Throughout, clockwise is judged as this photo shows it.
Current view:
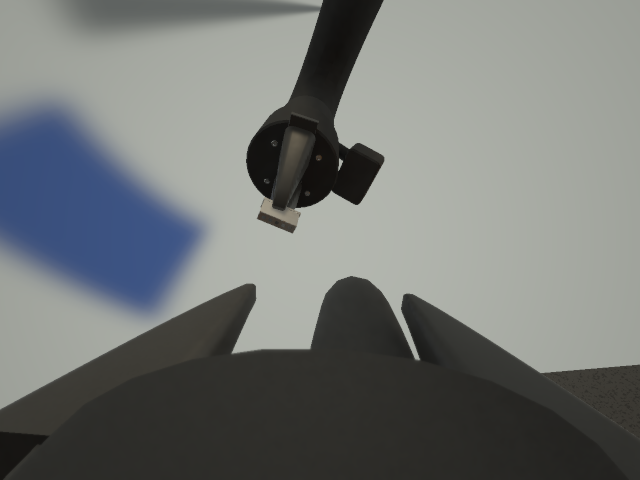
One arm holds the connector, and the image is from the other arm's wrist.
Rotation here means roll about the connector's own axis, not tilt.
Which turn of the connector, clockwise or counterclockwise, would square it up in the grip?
counterclockwise
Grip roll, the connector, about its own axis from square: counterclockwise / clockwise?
clockwise
